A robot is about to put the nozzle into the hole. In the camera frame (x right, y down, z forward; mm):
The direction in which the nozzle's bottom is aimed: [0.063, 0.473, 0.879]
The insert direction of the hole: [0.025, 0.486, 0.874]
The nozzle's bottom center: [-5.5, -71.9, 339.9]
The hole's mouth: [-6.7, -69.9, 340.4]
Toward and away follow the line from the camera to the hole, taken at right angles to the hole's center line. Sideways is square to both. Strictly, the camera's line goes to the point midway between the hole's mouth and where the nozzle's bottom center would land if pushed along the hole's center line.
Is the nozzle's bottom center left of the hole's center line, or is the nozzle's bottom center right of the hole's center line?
Right
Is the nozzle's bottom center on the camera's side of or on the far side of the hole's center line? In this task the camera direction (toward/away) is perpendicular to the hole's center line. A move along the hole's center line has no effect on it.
Far side
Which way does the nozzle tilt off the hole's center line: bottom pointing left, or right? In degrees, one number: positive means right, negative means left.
2
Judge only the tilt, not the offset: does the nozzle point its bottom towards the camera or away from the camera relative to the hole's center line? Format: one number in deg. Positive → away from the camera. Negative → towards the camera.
1
